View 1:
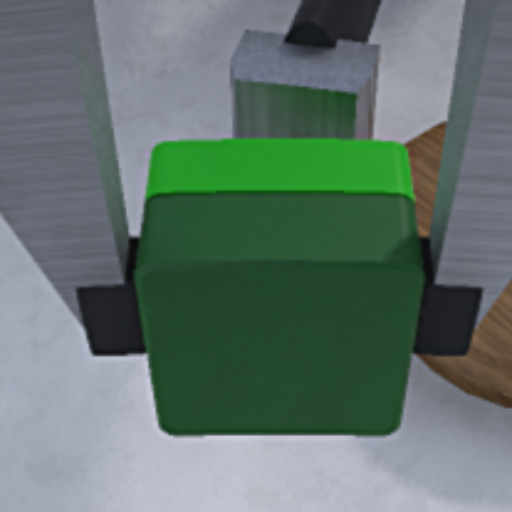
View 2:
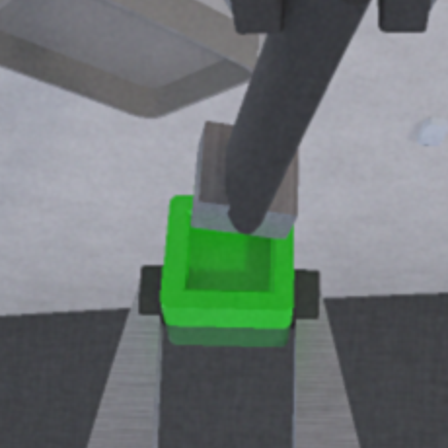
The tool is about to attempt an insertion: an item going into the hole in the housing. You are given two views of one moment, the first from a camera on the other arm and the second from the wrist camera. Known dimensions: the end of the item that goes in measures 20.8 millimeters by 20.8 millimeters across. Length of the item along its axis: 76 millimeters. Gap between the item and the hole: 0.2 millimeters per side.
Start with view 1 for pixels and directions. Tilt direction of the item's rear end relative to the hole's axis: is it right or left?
Right
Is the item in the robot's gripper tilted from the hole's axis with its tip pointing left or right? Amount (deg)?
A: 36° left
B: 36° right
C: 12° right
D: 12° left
D
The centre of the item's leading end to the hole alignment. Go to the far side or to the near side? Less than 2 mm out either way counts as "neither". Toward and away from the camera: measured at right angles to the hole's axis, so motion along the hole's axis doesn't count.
neither
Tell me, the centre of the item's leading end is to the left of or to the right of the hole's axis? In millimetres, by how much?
2.3 mm right
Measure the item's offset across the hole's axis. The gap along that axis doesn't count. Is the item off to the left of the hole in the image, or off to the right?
It's off to the right.
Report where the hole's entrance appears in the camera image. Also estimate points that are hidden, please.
[279, 231]
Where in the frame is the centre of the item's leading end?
[294, 132]
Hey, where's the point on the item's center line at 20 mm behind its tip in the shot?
[319, 67]
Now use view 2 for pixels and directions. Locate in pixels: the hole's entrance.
[229, 250]
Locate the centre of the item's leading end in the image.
[238, 198]
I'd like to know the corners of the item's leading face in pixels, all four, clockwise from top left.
[201, 159], [277, 171], [276, 238], [195, 227]
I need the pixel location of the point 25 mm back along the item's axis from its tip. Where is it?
[264, 132]
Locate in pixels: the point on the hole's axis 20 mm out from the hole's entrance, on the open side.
[228, 207]
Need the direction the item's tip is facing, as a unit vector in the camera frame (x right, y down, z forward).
[-0.31, 0.36, 0.88]
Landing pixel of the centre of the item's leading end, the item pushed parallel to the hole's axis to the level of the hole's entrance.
[238, 250]
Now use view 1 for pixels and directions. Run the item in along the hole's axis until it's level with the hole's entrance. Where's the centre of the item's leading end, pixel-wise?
[296, 232]
